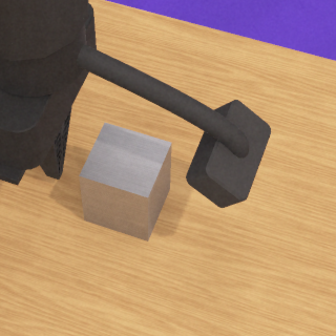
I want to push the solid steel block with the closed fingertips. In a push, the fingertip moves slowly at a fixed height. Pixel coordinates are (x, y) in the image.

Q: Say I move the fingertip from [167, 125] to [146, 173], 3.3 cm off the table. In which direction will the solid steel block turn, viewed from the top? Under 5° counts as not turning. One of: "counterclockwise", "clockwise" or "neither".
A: clockwise
